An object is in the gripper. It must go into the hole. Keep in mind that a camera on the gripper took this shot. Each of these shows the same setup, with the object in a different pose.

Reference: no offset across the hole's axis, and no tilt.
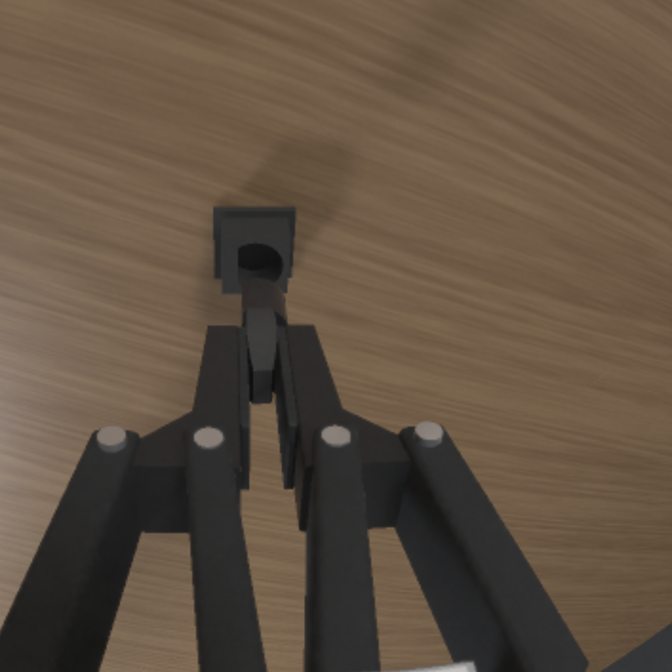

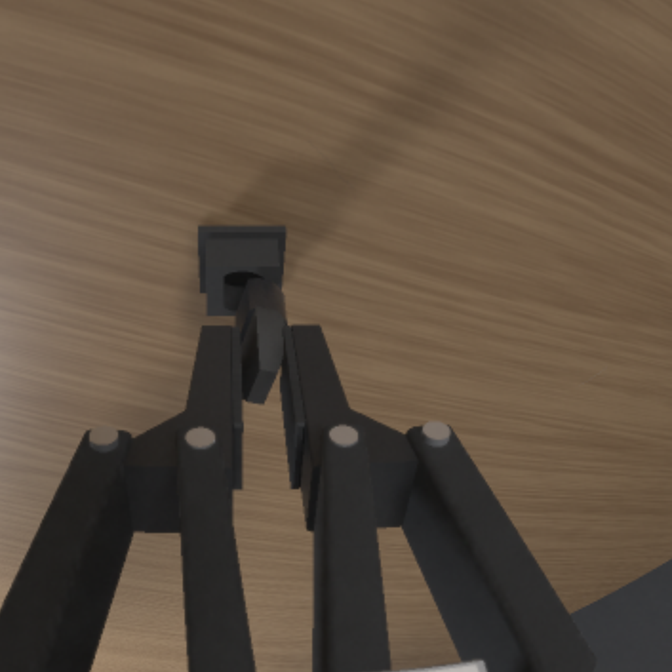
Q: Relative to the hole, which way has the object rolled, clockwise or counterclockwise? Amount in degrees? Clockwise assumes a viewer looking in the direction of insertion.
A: clockwise, 15°

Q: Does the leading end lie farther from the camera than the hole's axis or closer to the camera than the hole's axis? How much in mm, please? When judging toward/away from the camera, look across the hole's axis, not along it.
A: 0 mm

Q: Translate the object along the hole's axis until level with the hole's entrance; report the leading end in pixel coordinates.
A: [256, 291]

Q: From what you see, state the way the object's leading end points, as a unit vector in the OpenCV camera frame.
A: [-0.03, -0.53, 0.85]

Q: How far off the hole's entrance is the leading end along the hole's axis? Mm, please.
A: 3 mm

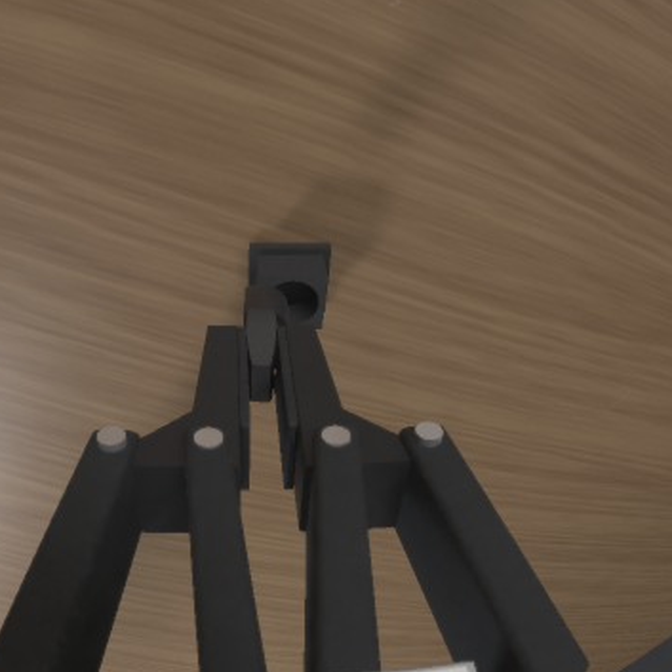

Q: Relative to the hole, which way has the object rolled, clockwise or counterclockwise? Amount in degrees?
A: 0°

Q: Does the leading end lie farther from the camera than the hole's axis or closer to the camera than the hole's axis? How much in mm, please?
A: closer, 7 mm

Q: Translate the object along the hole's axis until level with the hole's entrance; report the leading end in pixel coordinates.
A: [258, 285]

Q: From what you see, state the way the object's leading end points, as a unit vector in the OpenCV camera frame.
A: [0.01, -0.44, 0.90]

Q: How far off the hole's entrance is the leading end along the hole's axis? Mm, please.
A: 8 mm

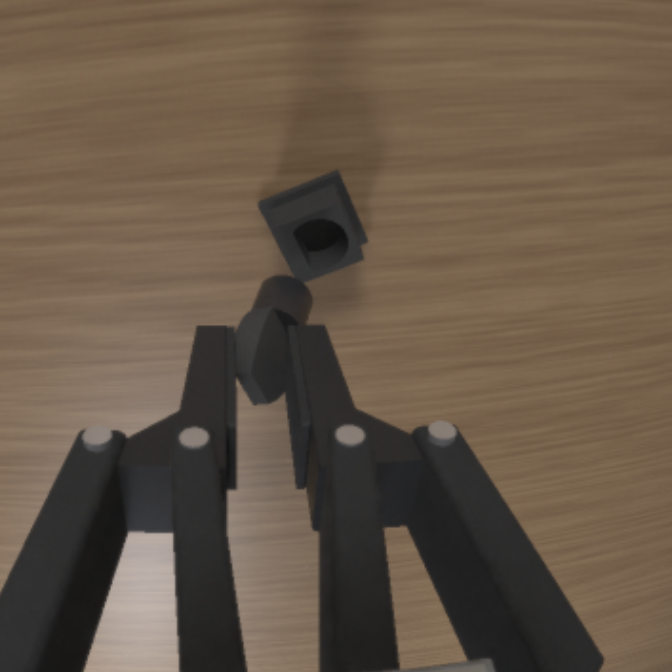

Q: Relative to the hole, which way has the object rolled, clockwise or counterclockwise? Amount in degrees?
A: clockwise, 1°

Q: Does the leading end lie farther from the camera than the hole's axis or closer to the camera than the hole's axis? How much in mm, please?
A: farther, 8 mm

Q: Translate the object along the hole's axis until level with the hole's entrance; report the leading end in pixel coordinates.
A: [284, 278]

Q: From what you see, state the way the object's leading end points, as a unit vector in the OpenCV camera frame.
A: [0.27, -0.59, 0.76]

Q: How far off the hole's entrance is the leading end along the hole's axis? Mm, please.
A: 7 mm

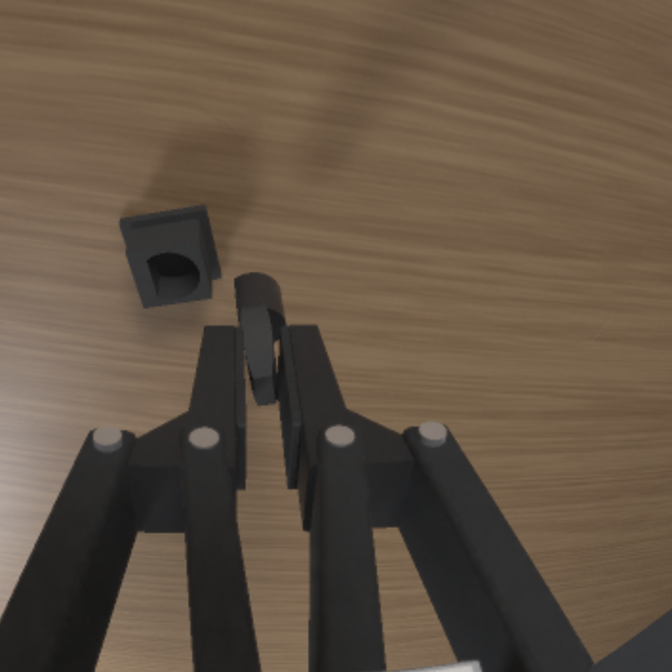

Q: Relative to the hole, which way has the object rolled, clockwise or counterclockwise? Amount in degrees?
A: clockwise, 2°

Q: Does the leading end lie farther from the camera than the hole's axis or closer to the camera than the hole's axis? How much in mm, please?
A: farther, 2 mm

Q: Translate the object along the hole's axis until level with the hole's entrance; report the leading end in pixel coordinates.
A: [251, 283]

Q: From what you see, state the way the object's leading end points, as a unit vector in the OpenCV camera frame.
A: [-0.08, -0.63, 0.77]

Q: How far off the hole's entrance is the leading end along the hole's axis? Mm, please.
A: 3 mm

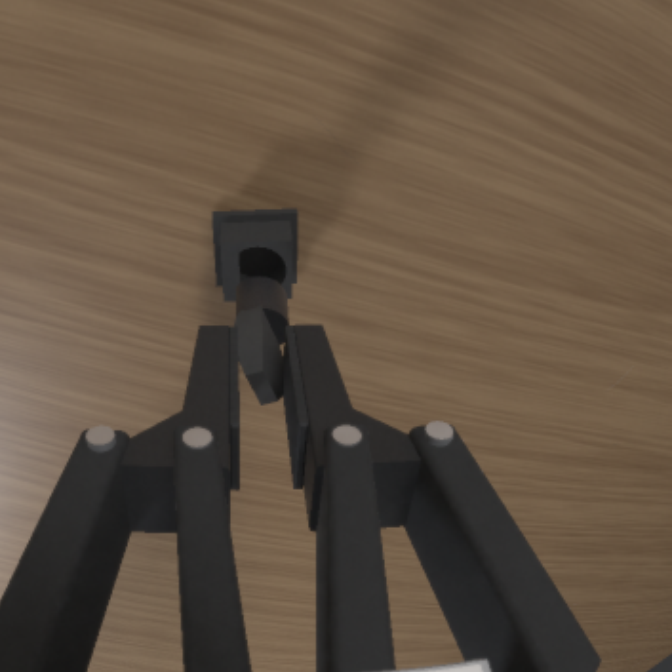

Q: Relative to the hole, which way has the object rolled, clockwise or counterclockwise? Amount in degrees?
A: counterclockwise, 18°

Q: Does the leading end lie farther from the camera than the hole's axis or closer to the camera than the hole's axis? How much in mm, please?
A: farther, 2 mm

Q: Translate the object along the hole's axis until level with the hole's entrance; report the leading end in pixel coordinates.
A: [258, 280]

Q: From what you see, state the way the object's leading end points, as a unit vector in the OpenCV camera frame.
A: [-0.01, -0.56, 0.83]

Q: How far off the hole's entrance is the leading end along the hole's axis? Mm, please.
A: 7 mm

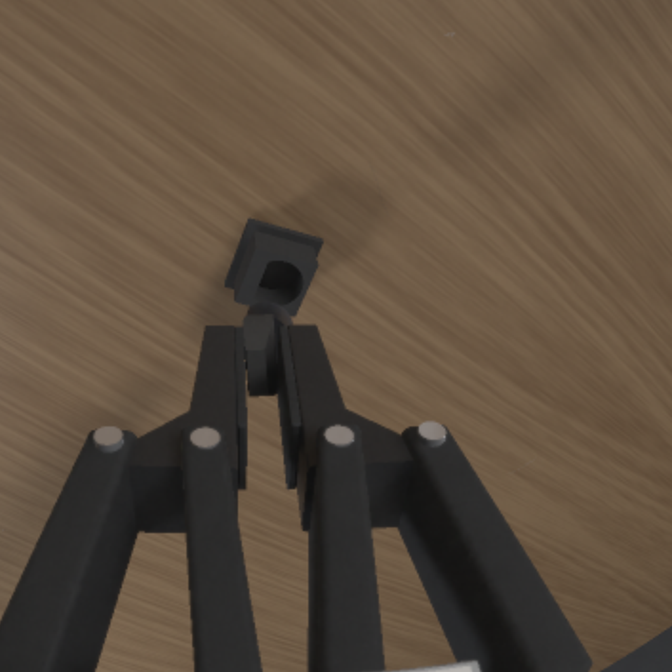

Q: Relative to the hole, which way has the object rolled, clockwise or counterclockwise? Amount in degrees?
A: counterclockwise, 24°

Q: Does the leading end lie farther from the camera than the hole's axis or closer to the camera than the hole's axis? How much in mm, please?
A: farther, 1 mm

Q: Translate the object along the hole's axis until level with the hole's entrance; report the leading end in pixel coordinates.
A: [261, 290]

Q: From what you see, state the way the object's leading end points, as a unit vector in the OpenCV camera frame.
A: [0.09, -0.18, 0.98]

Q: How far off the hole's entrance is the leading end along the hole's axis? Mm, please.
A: 16 mm
